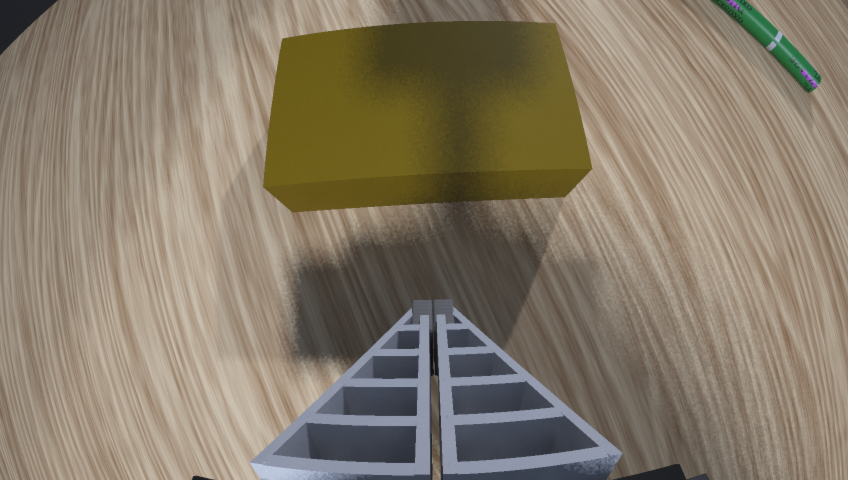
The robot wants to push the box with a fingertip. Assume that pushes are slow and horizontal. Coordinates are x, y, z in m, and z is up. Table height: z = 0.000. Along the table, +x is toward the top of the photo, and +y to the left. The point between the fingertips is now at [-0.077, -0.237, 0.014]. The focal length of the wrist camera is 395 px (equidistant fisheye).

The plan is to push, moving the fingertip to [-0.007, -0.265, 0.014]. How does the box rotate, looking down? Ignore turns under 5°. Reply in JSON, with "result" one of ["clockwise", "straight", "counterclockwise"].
{"result": "counterclockwise"}

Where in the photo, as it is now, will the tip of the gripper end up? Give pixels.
[510, 123]
